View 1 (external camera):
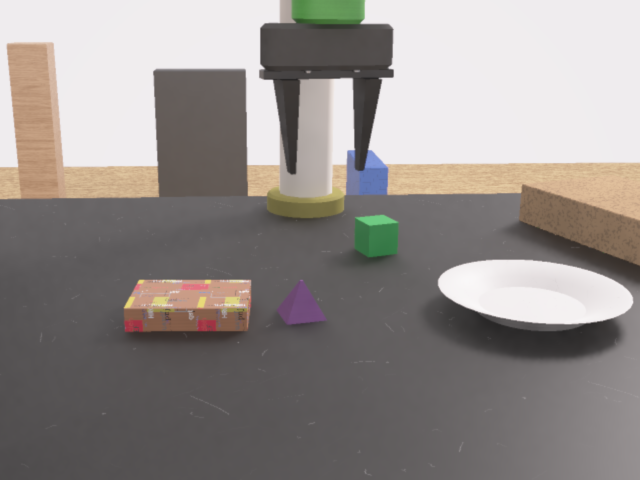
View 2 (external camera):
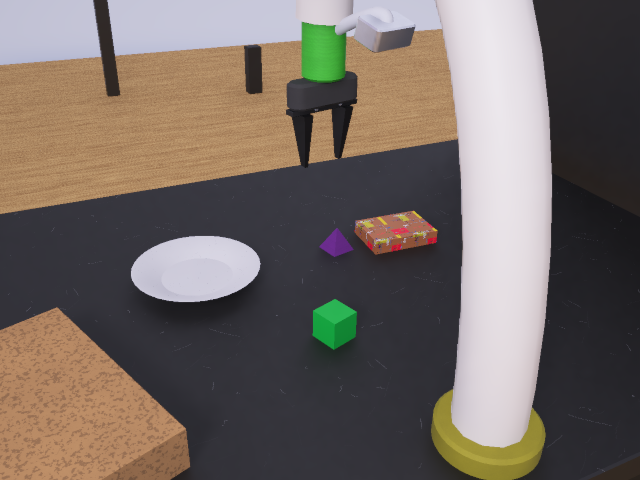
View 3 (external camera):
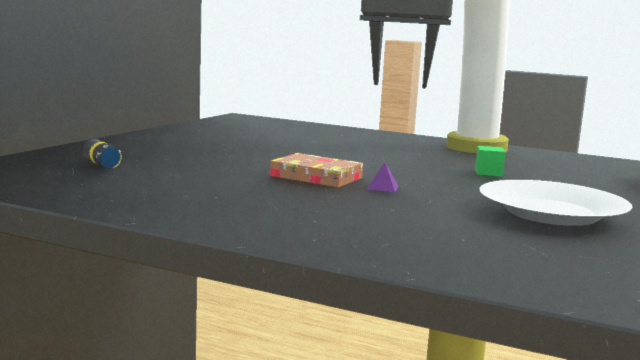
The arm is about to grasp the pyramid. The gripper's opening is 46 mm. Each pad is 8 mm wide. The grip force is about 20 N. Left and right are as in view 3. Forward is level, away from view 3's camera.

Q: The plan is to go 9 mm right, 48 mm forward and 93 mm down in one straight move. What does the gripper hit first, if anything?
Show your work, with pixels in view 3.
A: Path of the gripper's tip: [399, 86] to [397, 165]
Height above the table: 113 mm to 20 mm
Nothing is in the way.
Answer: Nothing
